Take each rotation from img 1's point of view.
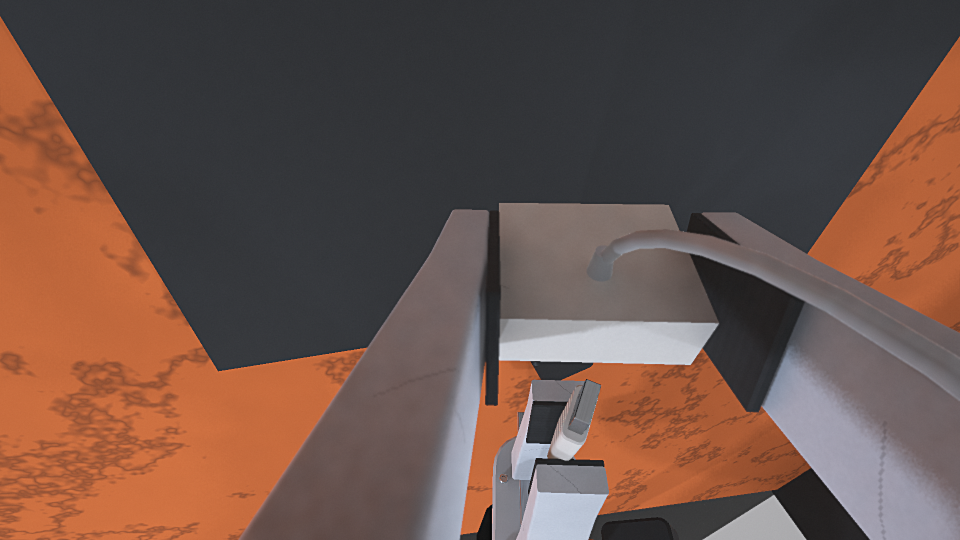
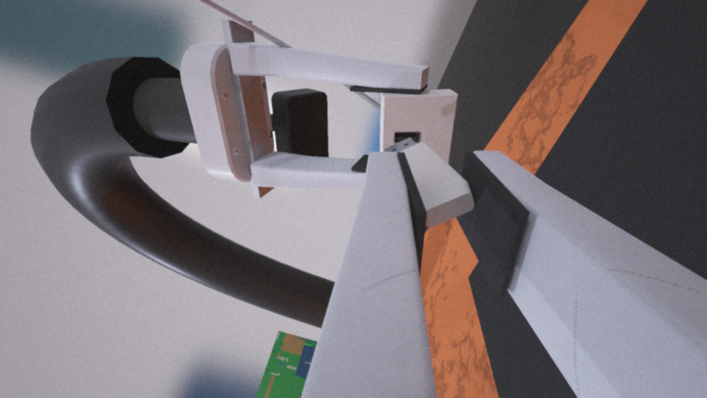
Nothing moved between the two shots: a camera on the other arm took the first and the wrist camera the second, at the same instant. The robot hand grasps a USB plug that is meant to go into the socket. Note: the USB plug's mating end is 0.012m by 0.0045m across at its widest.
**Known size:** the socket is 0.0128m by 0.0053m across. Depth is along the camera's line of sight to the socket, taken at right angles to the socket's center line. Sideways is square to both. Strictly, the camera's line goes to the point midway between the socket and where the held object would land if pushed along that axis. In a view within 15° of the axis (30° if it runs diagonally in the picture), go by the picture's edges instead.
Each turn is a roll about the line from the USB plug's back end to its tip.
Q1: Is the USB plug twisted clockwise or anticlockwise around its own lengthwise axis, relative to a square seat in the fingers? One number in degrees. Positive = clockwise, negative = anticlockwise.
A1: +22
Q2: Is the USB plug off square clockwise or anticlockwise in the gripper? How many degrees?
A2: 22° clockwise
